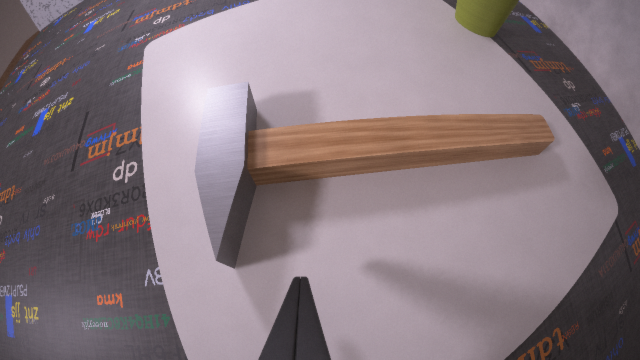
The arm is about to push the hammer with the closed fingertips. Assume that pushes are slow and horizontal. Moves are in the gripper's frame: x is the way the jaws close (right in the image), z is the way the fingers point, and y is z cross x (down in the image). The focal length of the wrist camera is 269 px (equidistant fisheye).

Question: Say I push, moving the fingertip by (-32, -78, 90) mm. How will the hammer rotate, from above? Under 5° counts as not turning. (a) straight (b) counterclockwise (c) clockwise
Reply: a

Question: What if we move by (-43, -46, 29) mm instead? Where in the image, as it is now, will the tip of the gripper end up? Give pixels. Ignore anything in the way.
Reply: (211, 163)

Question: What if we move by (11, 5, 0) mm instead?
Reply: (325, 286)

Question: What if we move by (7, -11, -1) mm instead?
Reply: (315, 263)
